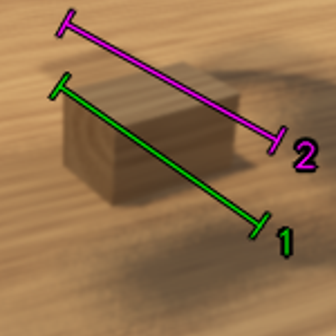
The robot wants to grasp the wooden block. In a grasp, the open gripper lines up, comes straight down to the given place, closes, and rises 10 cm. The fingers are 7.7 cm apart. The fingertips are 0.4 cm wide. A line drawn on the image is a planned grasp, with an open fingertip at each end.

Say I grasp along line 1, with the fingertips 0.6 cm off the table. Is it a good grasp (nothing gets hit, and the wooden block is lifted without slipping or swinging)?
Yes
